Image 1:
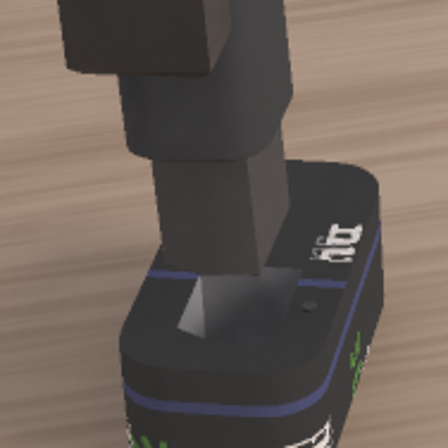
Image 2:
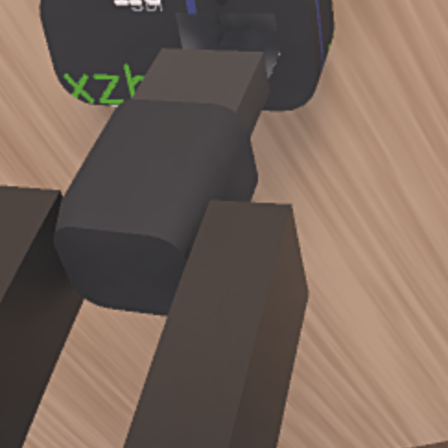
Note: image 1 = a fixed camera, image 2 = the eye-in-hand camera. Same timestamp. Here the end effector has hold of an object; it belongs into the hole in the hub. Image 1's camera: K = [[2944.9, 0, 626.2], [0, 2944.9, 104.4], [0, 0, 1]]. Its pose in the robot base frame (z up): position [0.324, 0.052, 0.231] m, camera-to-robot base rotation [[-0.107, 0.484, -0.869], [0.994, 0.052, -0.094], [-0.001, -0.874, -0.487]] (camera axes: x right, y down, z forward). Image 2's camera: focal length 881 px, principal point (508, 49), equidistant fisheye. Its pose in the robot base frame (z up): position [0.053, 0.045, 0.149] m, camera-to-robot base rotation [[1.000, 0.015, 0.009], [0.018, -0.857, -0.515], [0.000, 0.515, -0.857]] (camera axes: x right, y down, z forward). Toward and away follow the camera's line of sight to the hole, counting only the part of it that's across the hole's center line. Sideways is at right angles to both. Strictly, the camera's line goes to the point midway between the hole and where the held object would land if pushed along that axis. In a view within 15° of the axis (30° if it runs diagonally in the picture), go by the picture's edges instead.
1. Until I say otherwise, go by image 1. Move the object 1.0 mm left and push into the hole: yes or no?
No. That move goes the wrong way. Tilt the object's back end 2 degrees right and 3 degrees to the near side, pivoting on its tip. Shift the object 1.0 mm right. Then guide it straight in.
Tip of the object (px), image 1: (226, 240)
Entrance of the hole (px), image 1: (238, 303)
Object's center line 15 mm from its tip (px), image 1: (213, 138)
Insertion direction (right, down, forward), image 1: [0.00, 0.87, 0.49]
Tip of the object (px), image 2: (218, 81)
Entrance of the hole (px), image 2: (229, 46)
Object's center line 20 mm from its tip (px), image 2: (180, 158)
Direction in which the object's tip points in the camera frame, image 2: [0.04, -0.55, 0.83]
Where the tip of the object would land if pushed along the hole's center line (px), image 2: (234, 50)
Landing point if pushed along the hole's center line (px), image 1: (231, 306)
